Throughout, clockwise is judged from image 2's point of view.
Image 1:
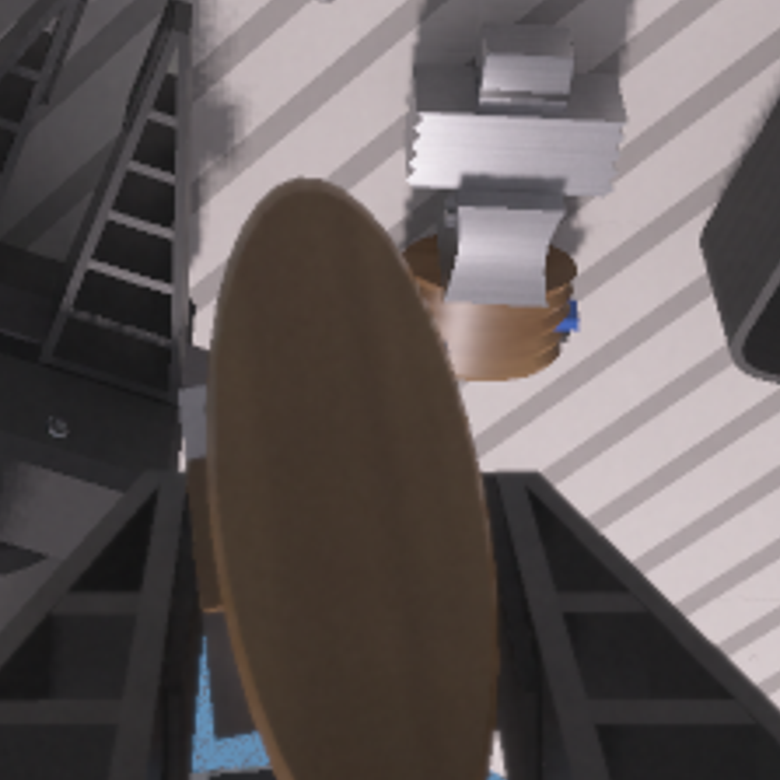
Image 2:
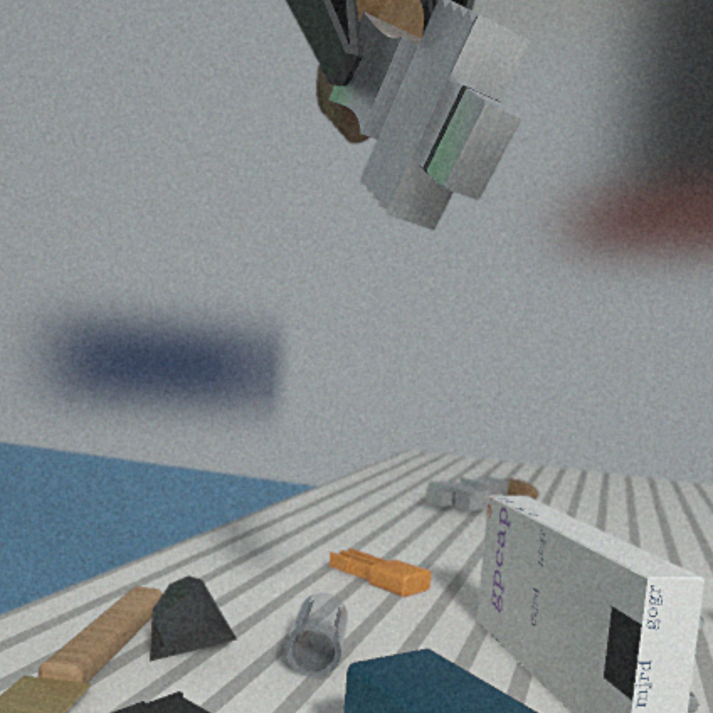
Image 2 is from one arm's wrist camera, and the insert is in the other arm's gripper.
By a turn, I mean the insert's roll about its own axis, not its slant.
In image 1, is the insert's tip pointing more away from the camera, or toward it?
Away
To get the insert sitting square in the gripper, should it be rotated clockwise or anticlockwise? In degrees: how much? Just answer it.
Anticlockwise, 9°
